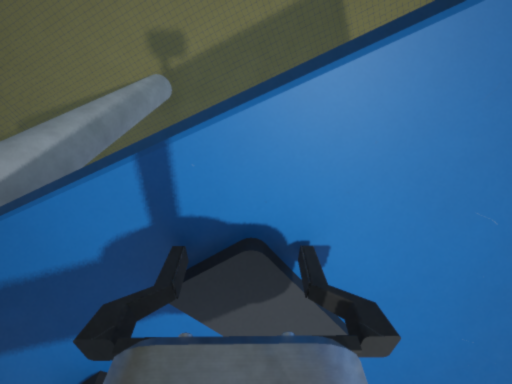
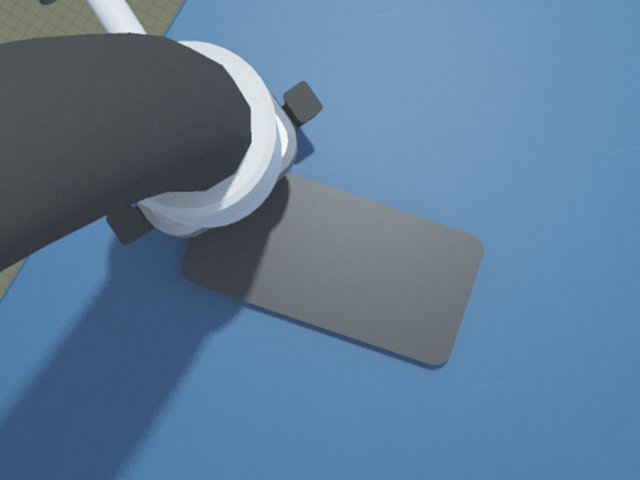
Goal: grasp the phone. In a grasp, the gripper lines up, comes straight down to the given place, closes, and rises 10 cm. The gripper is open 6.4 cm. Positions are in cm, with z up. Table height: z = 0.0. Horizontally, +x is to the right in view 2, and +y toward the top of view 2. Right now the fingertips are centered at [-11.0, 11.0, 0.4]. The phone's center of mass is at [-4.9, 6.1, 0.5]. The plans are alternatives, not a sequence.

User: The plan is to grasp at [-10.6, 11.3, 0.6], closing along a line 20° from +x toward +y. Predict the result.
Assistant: It slips out as the fingers close.

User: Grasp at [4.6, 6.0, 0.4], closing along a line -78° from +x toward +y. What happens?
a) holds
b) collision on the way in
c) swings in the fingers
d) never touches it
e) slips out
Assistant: d

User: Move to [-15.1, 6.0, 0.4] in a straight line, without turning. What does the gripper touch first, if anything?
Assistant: The phone
